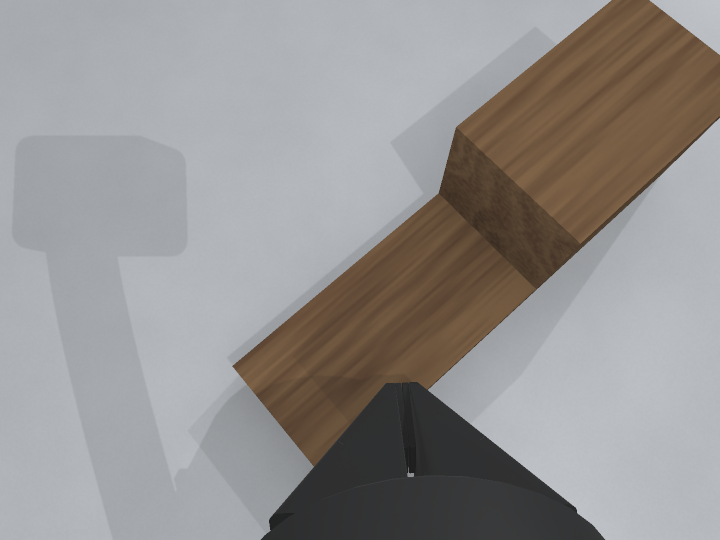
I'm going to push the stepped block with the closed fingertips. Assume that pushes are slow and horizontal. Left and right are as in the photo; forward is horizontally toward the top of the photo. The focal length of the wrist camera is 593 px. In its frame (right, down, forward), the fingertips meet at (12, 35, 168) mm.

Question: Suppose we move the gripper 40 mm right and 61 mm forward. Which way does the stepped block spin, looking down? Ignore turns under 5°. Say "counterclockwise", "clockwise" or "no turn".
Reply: no turn
